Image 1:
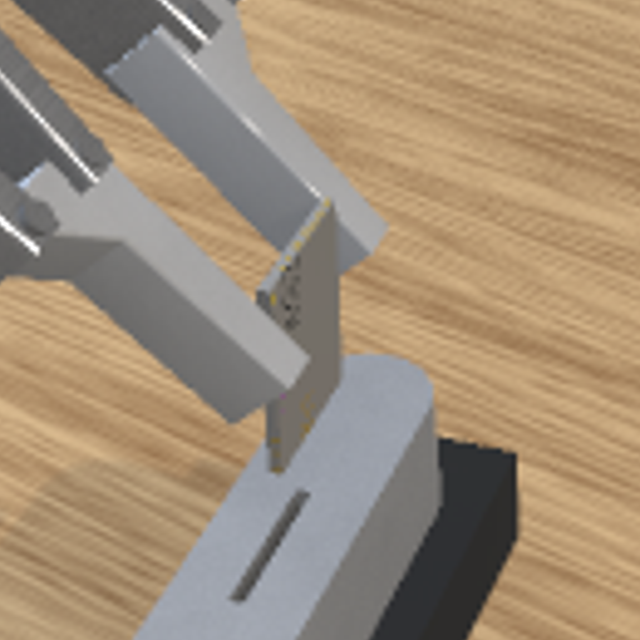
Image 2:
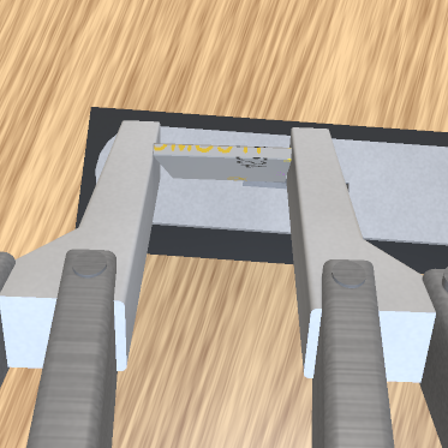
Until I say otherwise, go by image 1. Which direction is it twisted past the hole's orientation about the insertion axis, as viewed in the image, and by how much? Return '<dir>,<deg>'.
counterclockwise,2

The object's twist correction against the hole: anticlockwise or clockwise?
The twist correction is clockwise.

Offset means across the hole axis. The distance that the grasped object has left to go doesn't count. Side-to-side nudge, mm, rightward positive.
-7.5 mm

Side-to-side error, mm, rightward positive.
7.5 mm

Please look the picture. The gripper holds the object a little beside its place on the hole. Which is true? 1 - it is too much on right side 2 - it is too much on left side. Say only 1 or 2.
1

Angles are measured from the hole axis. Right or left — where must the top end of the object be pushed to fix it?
It must be pushed to the left.

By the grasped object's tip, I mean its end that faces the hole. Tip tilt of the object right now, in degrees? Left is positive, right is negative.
+3°

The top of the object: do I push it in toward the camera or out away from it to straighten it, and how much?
In toward the camera, 2 degrees

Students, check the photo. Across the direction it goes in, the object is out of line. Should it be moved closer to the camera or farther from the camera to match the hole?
Closer

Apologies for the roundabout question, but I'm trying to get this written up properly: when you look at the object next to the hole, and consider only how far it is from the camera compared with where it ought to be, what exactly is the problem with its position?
It's too far from the camera
